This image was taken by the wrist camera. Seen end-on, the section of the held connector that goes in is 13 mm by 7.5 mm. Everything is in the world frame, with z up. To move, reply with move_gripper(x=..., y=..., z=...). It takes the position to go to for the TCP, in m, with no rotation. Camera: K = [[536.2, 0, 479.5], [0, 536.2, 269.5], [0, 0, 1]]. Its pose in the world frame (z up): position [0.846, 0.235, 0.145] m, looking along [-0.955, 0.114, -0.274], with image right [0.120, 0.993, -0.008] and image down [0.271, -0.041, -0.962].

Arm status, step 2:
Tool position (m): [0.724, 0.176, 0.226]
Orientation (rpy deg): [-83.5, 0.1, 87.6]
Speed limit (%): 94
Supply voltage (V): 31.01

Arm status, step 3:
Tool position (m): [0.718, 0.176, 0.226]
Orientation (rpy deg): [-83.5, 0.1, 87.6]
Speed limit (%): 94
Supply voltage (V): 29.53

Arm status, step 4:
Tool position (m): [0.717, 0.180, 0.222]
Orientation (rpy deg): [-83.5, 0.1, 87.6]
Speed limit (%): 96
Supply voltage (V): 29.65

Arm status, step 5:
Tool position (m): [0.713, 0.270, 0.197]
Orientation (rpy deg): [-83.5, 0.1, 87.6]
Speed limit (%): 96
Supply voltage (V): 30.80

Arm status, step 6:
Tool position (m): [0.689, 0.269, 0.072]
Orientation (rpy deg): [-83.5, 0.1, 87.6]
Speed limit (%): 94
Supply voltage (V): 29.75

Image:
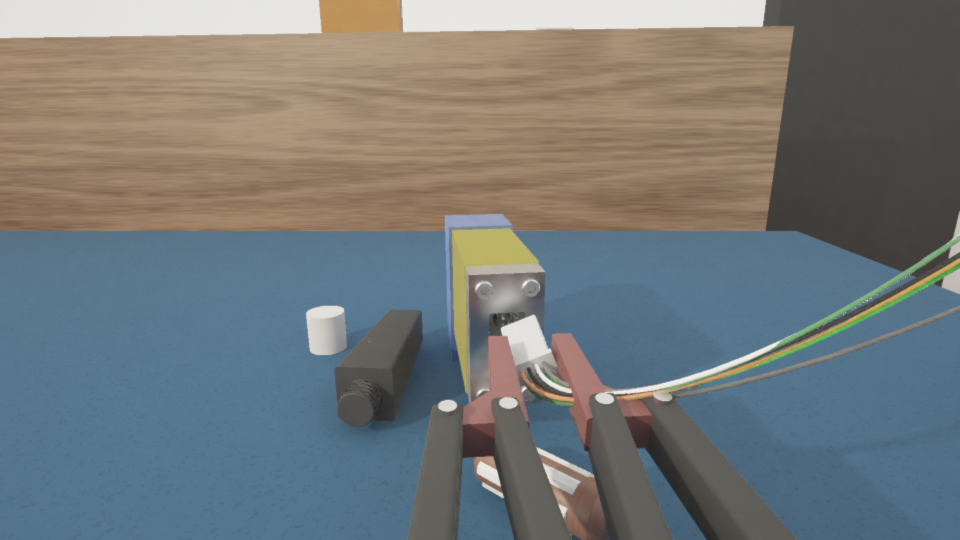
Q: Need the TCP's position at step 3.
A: [0.718, 0.176, 0.226]

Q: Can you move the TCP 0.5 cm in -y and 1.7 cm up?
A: move_gripper(x=0.689, y=0.264, z=0.089)
